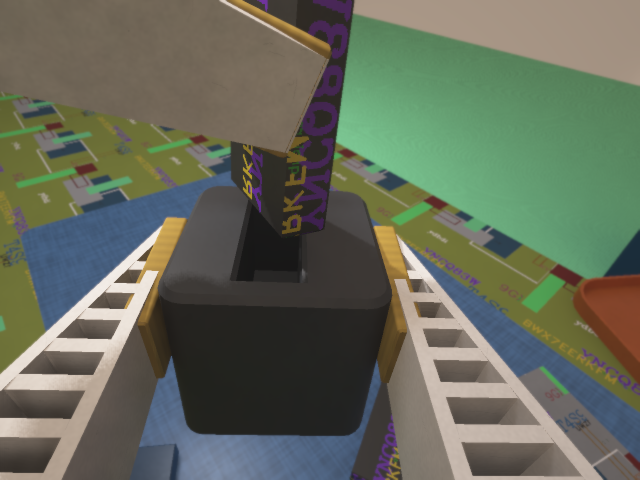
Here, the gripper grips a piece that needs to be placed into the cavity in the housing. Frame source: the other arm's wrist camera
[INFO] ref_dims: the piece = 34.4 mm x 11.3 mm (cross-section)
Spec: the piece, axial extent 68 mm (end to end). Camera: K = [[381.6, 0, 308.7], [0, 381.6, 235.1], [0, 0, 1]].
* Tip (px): (272, 204)
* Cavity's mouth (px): (274, 231)
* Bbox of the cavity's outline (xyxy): [235, 195, 302, 279]
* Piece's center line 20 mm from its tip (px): (276, 130)
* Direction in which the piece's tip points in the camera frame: [-0.09, 0.85, 0.51]
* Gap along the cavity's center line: 4 mm
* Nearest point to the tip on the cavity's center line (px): (274, 217)
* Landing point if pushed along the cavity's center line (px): (272, 217)
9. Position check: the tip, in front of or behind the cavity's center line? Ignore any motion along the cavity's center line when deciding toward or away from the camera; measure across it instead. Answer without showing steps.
Behind
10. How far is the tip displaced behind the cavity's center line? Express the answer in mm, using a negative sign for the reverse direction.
7
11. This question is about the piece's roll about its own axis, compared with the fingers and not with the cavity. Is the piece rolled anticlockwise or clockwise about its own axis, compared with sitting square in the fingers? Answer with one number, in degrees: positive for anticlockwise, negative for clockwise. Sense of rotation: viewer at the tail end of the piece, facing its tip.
27.4
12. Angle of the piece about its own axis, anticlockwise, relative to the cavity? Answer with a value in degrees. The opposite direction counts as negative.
27.5
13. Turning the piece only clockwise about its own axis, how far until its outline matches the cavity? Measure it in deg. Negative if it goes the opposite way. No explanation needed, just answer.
27.5
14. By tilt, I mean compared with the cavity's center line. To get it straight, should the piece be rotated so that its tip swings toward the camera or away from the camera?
Away from the camera
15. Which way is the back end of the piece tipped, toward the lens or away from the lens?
Away from the lens
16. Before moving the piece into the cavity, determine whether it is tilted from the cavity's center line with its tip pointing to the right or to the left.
Left
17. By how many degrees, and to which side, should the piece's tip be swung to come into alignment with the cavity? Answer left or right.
2.0 degrees, right
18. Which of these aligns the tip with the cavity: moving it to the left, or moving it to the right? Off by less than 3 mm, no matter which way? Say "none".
none
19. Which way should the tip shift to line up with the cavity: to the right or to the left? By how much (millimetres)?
0 mm
